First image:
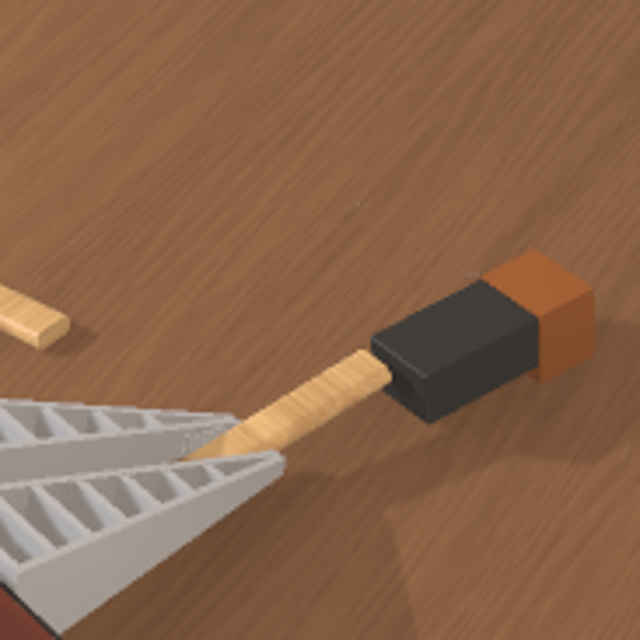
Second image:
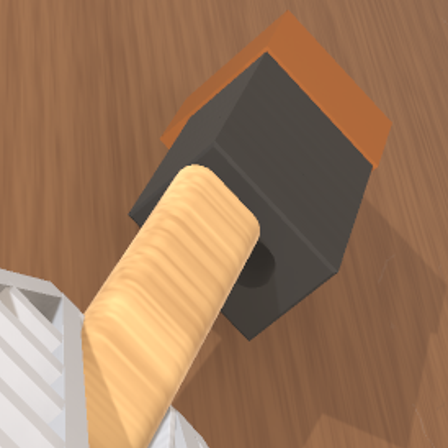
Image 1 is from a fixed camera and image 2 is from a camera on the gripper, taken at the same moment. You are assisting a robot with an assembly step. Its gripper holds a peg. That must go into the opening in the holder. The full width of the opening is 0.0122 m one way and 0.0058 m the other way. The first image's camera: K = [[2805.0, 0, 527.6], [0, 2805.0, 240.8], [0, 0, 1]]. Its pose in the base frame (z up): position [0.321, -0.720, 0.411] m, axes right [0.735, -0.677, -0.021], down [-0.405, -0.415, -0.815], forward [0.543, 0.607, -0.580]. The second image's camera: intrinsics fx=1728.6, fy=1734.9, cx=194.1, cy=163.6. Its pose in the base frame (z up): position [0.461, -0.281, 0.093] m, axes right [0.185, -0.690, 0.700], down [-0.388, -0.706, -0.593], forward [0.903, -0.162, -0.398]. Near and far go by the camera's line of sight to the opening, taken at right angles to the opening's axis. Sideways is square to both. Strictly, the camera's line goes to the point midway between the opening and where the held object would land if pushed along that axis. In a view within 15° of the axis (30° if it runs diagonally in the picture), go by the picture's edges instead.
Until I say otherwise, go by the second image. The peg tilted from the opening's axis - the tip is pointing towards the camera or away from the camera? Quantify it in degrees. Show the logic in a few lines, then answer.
Tip at [217, 206]
30 mm back along its center line: [136, 342]
If it were straight, that would be at [154, 327]
The difference has a component of 23.0 px away from the camera
At about 9.09 px/mm, that's 23.0 / 9.09 = 2.5 mm
Its tail end leans asin(2.5 / 30) = 5° that way, so its tip points towards the camera
Answer: Towards, 5°
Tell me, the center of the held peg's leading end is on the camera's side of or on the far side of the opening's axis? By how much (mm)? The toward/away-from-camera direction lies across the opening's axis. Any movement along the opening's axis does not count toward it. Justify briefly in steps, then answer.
The second image: tip at [217, 206], opening at [231, 244]
The first image: tip at [376, 365], opening at [398, 381]
Let g be the gap along the axis, d the offset away from the second image's camera, and s the offset to the right in the second image
s ≈ -3.3 mm
In the second image it looks -3.1 mm out along the axis: 0.45 g + 0.9 d + 0.02 s = -3.1
In the first image it looks 2.8 mm out along the axis: 0.89 g + 0.18 d - 0.43 s = 2.8
Solving: g = 2.5 mm, d = -4.6 mm
Answer: Camera's side, 4.6 mm
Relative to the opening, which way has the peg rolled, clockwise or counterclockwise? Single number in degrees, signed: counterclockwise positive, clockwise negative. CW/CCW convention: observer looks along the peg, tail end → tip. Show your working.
Across its tip, its midline runs from [182, 169] to [253, 243]
Matched to the opening, that would run from [182, 169] to [253, 243]
So it's rolled about 0°
Answer: 0
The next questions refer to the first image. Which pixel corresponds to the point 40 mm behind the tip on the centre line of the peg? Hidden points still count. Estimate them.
[236, 451]
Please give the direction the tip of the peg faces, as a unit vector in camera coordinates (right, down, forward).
[0.75, -0.46, 0.47]
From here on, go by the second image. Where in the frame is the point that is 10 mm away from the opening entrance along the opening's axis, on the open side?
[213, 281]
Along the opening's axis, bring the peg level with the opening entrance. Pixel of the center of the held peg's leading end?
[222, 197]
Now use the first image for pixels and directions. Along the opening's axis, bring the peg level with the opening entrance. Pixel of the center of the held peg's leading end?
[384, 360]
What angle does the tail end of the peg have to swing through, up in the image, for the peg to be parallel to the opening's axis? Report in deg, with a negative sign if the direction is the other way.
+4
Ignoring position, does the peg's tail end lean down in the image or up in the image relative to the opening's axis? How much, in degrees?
Down, 4°
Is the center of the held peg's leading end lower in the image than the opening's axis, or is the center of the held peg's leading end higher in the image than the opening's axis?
Higher
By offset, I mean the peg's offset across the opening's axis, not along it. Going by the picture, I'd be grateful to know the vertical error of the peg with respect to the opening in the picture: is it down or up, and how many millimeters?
Up, 5.6 mm
